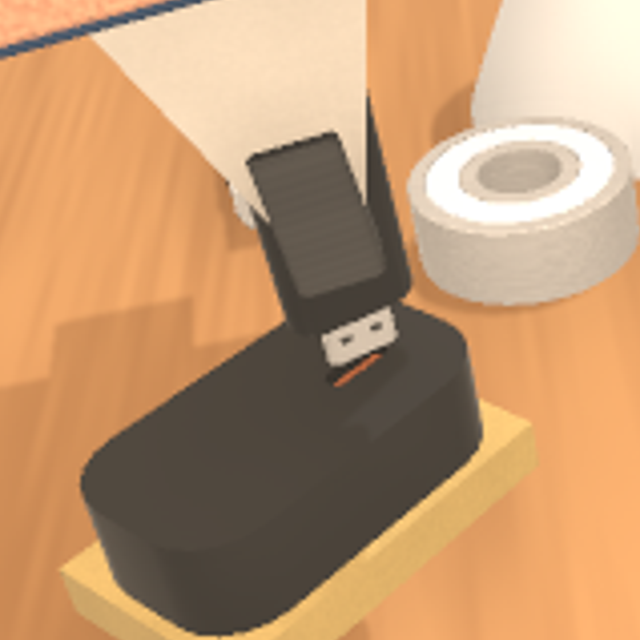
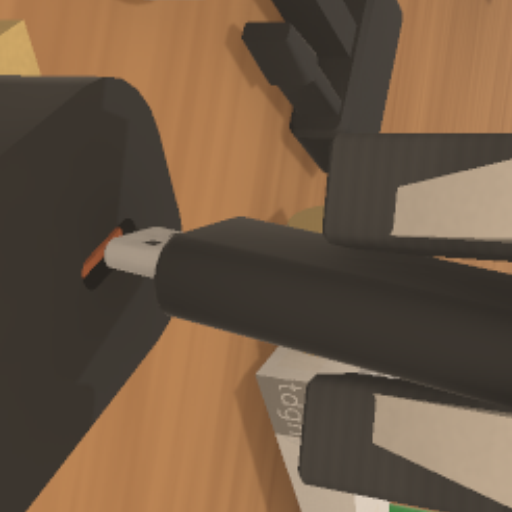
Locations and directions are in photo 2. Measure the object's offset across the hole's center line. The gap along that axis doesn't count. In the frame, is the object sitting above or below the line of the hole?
Above
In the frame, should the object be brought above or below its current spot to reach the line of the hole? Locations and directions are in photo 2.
Below
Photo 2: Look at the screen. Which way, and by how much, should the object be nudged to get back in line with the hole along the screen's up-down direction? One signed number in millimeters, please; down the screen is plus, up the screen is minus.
+1 mm
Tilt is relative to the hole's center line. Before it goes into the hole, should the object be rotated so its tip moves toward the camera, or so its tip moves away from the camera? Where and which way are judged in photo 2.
It should be rotated so its tip moves toward the camera.
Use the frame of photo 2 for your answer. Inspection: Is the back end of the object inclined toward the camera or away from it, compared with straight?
The back end is inclined 2° toward the camera.
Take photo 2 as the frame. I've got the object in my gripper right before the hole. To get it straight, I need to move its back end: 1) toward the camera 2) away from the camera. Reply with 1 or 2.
2
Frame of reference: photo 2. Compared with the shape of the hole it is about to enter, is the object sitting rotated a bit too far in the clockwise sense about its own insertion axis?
Yes
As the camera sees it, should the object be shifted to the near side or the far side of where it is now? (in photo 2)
the near side
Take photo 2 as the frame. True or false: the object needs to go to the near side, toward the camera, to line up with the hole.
True
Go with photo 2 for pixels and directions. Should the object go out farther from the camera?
No
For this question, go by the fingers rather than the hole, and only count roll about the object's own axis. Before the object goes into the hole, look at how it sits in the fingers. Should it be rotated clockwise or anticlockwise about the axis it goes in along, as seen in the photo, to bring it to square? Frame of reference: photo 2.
It should be rotated clockwise.
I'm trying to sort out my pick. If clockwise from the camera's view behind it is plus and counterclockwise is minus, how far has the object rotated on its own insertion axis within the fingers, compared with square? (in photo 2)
-16°
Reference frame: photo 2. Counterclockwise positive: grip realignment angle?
-16°
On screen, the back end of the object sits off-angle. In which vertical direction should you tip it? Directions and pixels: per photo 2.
Up
